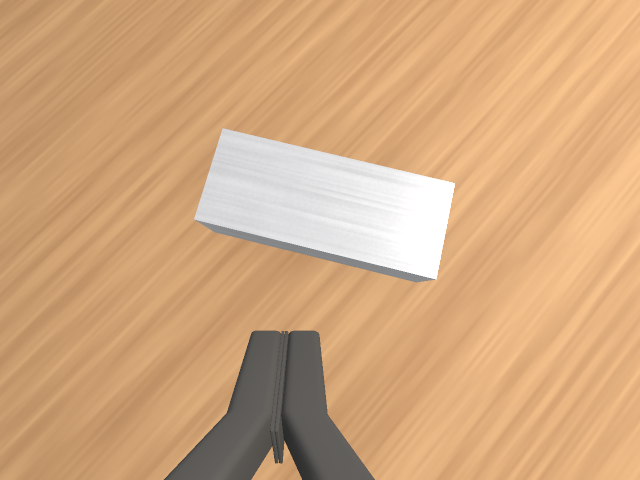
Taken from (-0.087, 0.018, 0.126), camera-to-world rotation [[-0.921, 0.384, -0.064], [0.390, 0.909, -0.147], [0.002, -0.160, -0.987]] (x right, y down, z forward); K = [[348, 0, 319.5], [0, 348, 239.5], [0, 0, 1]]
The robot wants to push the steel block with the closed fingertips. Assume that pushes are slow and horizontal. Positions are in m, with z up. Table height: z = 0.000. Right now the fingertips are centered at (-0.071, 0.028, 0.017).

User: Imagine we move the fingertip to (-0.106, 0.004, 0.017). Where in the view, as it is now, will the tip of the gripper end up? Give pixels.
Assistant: (359, 231)

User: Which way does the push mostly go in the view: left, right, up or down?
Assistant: up

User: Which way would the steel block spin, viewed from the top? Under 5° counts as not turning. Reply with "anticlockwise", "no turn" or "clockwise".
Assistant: anticlockwise
